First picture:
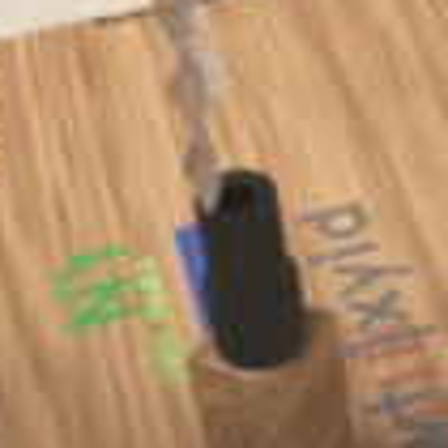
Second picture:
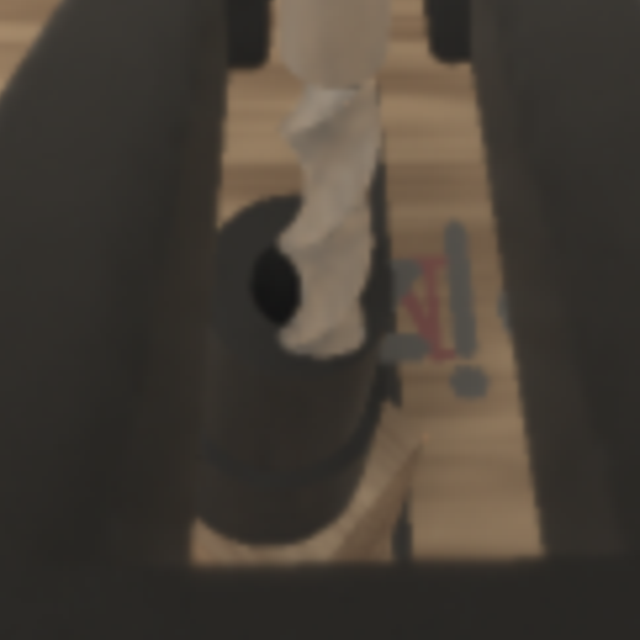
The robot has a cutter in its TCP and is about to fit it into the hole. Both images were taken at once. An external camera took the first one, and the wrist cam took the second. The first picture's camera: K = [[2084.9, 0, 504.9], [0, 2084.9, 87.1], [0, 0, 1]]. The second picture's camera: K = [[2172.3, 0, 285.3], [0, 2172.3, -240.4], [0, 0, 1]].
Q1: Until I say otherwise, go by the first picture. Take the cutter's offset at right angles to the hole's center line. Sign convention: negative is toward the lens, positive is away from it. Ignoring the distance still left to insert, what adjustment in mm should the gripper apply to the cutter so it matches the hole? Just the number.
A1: 2.4
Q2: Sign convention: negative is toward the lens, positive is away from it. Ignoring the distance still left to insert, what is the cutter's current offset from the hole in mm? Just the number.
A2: -2.4
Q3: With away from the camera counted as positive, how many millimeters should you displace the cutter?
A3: 2.4 mm
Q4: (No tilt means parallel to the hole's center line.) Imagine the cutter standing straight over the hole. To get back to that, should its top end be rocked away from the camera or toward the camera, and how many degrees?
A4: Toward the camera, 4 degrees.
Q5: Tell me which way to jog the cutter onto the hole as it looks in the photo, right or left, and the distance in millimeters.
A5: Right, 6.4 millimeters
